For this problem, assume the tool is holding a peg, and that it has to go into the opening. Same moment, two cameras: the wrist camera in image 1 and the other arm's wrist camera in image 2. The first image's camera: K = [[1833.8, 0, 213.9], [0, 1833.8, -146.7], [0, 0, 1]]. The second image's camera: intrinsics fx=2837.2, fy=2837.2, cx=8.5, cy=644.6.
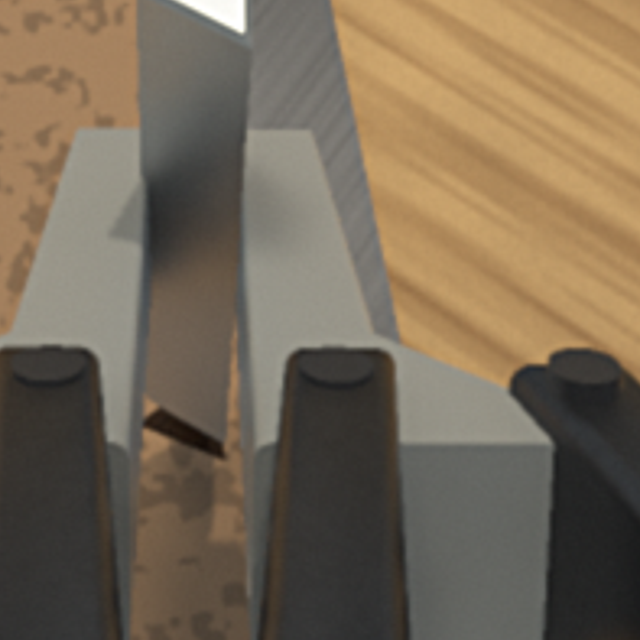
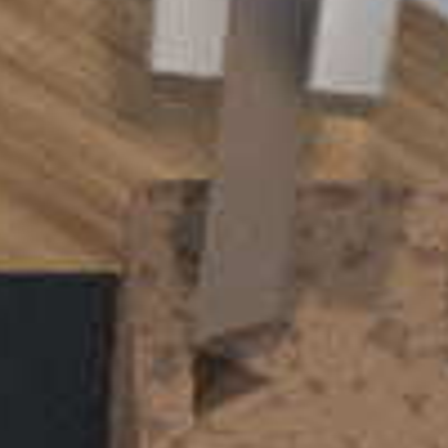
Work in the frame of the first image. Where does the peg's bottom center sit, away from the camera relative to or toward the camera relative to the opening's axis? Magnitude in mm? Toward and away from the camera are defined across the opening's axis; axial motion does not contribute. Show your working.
The first image: bottom at (199, 401), opening at (191, 417)
The second image: bottom at (221, 316), opening at (220, 380)
Let g be the gap along the axis, d the offset away from the first image's camera, and s the offset to the right in the first image
s ≈ 0.7 mm
In the first image it looks 1.6 mm out along the axis: 0.31 g + 0.95 d - 0.01 s = 1.6
In the second image it looks 6.3 mm out along the axis: 0.7 g - 0.71 d + 0.04 s = 6.3
Solving: g = 8.0 mm, d = -0.9 mm
=> Toward, 0.9 mm

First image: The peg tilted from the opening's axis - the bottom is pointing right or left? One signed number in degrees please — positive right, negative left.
1

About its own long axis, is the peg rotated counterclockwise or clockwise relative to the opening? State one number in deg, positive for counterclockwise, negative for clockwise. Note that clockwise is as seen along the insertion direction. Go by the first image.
-8

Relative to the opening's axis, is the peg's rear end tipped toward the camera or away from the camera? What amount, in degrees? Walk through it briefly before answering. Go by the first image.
Bottom at (199, 401)
50 mm back along its center line: (207, 157)
If it were straight, that would be at (212, 186)
The difference has a component of 29.7 px away from the camera
At about 11.7 px/mm, that's 29.7 / 11.7 = 2.5 mm
Its rear end leans asin(2.5 / 50) = 3° that way, so its bottom points toward the camera
=> Away, 3°

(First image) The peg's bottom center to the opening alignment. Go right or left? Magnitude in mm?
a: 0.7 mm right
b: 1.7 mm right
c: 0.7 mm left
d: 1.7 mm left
c

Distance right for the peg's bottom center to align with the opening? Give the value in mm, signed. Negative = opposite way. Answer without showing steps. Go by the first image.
-0.7
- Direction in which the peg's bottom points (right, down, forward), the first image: [-0.02, 0.62, 0.79]
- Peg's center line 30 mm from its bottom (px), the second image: (251, 92)
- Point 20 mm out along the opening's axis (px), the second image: (238, 234)
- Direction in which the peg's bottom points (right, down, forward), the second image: [-0.03, 0.58, 0.81]
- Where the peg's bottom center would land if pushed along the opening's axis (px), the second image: (215, 372)
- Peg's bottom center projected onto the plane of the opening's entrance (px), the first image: (197, 426)

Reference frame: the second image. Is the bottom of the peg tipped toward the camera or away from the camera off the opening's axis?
Away

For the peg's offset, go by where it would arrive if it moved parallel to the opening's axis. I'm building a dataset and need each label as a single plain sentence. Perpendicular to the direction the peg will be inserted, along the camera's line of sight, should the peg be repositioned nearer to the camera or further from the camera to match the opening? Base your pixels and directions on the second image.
It should be repositioned nearer to the camera.

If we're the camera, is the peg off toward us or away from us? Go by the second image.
away from us
